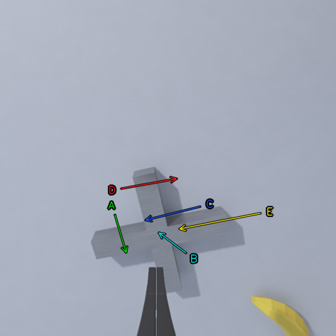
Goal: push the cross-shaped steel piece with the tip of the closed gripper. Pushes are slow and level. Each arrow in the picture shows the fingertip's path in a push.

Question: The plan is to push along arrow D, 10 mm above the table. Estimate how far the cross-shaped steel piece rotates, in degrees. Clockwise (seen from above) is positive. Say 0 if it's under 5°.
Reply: 30
